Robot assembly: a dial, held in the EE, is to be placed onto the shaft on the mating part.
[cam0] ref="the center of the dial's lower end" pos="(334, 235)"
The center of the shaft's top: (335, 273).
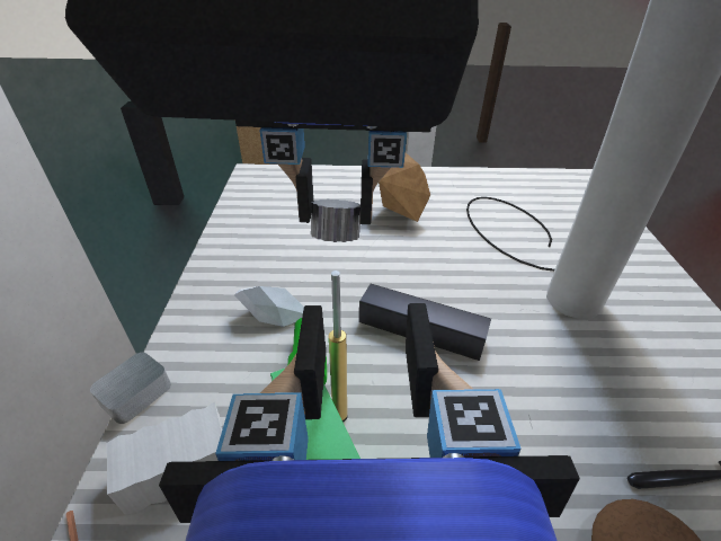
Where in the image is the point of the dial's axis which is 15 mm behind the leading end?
(336, 208)
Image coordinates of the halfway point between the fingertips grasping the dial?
(336, 213)
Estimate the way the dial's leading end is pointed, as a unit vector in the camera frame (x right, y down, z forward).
[-0.07, 0.94, 0.33]
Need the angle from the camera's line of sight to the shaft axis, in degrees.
50 deg
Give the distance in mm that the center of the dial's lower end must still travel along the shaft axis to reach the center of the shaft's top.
25 mm
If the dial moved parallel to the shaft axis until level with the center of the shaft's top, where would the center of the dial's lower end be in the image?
(336, 270)
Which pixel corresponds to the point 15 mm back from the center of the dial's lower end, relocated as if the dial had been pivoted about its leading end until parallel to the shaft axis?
(334, 212)
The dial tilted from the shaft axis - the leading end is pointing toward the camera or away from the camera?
toward
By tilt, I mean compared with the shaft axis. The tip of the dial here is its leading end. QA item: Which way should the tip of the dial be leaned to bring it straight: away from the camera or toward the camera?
The tip should be leaned 21° away from the camera.
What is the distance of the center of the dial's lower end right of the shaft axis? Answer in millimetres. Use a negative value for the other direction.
0
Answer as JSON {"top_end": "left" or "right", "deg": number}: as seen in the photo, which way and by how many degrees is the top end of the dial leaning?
{"top_end": "right", "deg": 5}
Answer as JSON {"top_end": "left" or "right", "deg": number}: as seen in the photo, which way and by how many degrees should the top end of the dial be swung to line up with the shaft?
{"top_end": "left", "deg": 5}
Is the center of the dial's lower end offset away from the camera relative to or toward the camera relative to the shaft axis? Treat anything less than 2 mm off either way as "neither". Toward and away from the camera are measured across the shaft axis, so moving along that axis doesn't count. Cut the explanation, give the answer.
away
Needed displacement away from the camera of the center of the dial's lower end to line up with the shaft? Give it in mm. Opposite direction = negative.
-3
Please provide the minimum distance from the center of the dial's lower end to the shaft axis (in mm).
3 mm
